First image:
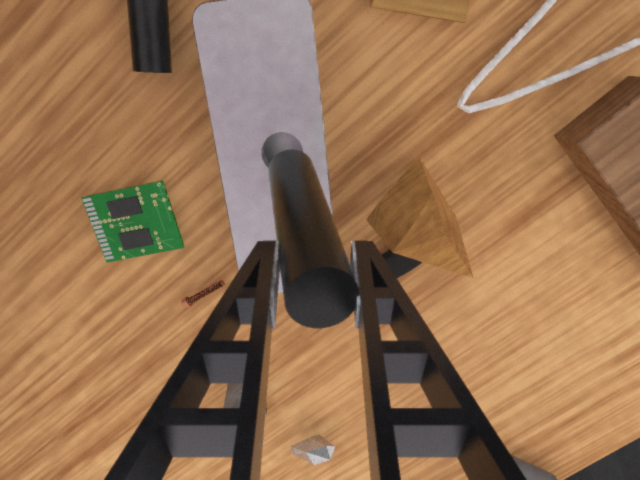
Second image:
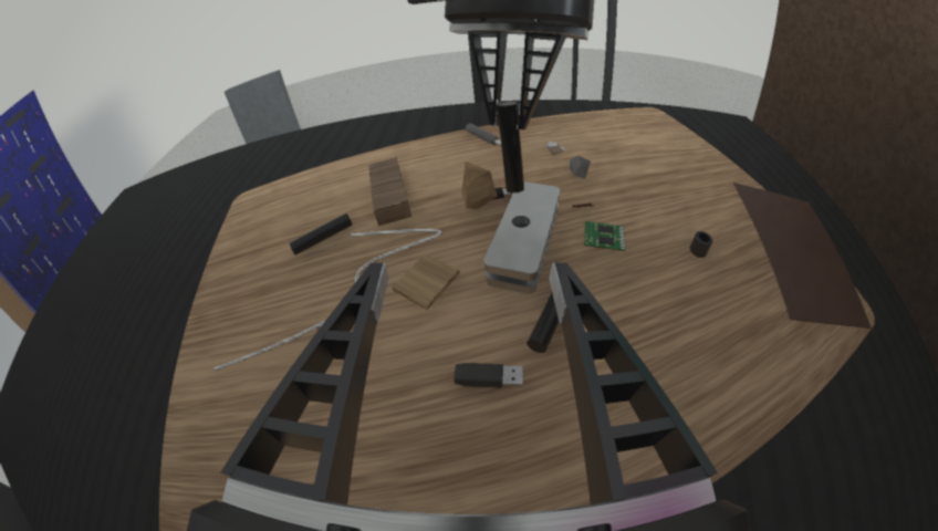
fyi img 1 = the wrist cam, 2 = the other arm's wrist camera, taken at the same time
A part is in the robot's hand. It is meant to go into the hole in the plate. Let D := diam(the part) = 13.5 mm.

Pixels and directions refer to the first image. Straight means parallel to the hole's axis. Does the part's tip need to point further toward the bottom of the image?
Yes
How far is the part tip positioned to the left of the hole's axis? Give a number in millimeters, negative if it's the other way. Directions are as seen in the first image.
-4.6
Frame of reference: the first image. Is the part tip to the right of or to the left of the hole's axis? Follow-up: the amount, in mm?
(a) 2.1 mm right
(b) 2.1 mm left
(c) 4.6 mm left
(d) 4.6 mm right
d
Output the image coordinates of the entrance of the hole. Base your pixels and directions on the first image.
(282, 153)
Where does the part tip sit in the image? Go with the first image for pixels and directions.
(291, 171)
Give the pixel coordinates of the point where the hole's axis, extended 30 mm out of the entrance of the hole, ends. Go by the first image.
(275, 171)
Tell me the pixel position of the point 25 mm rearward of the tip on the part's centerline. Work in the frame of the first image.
(300, 208)
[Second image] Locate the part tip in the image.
(515, 189)
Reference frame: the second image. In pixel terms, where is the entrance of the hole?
(521, 221)
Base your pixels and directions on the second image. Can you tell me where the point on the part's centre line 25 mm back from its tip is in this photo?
(512, 156)
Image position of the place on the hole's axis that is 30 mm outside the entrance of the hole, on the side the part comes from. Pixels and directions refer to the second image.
(521, 189)
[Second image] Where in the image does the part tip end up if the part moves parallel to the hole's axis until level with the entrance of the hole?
(515, 220)
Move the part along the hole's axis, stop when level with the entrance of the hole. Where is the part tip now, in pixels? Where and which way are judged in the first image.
(295, 153)
